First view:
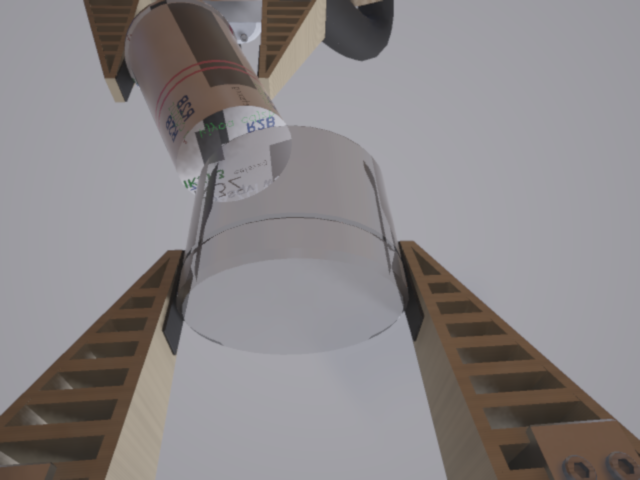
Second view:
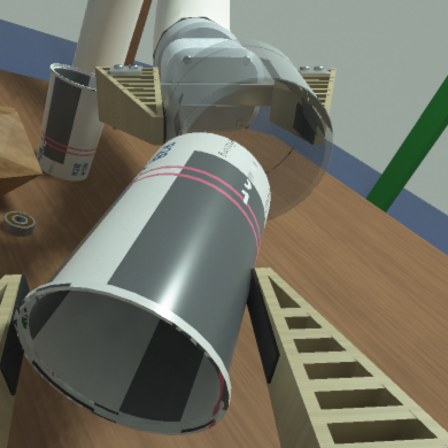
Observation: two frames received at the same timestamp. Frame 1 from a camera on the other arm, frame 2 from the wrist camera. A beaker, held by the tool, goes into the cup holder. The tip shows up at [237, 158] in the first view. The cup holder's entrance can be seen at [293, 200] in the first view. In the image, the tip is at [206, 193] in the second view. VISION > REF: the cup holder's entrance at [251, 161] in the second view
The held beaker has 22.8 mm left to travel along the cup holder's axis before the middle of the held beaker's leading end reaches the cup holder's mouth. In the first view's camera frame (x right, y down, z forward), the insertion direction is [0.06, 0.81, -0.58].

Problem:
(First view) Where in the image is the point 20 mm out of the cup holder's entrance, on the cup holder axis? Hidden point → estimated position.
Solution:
[292, 161]

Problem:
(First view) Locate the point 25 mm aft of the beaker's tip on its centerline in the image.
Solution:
[218, 121]

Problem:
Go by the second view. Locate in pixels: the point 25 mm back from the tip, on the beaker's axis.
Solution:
[185, 234]

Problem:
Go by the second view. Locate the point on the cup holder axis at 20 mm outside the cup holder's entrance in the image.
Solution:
[262, 189]

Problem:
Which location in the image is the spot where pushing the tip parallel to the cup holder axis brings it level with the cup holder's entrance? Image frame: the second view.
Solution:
[199, 160]

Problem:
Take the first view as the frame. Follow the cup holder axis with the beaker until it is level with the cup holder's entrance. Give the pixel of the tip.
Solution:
[233, 203]

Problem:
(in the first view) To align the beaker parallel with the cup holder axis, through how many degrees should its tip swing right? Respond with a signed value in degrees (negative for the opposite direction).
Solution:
-23

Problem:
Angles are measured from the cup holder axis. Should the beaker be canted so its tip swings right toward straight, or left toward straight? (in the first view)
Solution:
Left

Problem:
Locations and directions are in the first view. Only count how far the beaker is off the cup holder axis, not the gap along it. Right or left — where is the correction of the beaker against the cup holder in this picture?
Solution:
Right

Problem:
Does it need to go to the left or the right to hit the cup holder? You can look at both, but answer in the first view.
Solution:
right

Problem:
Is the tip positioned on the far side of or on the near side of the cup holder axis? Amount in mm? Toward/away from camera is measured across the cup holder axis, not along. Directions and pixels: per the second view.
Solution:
Near side, 8.2 mm

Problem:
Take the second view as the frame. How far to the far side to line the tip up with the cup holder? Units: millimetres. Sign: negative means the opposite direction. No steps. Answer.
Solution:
8.2

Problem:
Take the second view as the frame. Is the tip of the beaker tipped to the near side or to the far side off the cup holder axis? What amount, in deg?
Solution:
Far side, 8 deg
